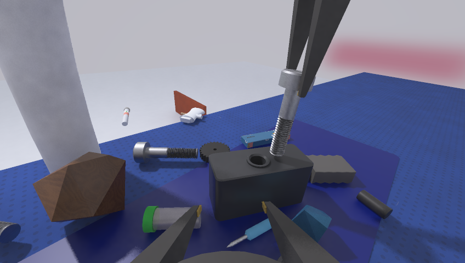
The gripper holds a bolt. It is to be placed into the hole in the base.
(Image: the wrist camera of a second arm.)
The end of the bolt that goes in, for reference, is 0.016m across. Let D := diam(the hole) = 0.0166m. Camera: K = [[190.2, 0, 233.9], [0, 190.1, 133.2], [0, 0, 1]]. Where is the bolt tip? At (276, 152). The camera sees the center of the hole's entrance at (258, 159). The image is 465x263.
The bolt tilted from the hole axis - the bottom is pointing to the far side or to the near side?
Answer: Near side

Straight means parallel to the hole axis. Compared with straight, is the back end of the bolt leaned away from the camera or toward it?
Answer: Away from the camera

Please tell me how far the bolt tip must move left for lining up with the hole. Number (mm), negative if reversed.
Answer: 17.8

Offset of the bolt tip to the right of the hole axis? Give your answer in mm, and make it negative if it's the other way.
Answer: 17.8

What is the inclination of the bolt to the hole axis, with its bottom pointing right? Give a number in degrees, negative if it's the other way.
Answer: -4

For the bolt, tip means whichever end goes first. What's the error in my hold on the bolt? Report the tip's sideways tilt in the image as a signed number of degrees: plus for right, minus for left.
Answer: -4°

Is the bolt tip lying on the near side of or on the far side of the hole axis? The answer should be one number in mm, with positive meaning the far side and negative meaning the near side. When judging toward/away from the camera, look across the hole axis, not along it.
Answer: 13.2

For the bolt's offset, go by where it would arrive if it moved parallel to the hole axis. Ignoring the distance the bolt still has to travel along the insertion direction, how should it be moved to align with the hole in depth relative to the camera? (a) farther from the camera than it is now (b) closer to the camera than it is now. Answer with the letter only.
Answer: b

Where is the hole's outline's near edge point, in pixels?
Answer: (257, 163)

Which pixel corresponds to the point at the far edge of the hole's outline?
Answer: (259, 154)

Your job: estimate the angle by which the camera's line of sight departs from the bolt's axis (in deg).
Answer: 61°

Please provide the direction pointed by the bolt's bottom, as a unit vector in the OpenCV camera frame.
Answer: [-0.14, 0.89, 0.44]

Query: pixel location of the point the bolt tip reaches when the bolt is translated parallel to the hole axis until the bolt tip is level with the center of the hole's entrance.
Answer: (275, 155)

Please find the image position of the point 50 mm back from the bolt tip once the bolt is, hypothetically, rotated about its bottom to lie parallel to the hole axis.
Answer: (284, 110)
